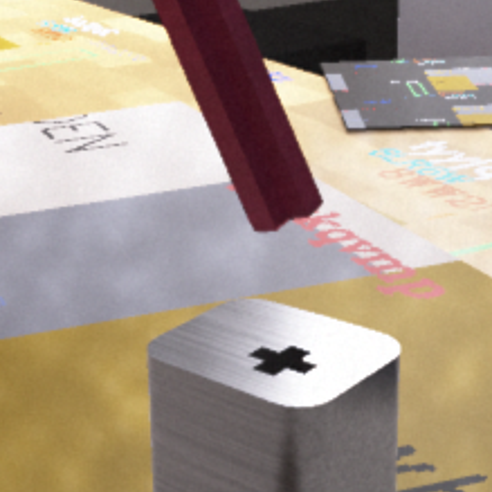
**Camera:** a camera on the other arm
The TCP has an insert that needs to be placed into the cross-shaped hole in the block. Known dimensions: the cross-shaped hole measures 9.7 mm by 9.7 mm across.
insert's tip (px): (287, 216)
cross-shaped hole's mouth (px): (282, 360)
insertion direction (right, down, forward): [0.08, 0.95, 0.31]
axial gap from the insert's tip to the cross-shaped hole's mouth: 26 mm
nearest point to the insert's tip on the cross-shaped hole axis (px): (282, 188)
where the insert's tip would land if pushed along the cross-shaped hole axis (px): (288, 398)

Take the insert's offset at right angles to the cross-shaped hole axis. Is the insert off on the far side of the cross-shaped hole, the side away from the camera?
No

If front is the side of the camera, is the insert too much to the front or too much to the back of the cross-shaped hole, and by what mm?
Too much to the front, 11 mm.

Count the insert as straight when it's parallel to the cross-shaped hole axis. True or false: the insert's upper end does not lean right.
true

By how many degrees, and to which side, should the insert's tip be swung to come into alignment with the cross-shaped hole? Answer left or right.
22 degrees, left

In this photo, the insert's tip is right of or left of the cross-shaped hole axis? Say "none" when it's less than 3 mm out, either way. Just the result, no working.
none

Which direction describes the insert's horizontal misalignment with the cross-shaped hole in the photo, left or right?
Right
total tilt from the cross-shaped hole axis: 22 degrees
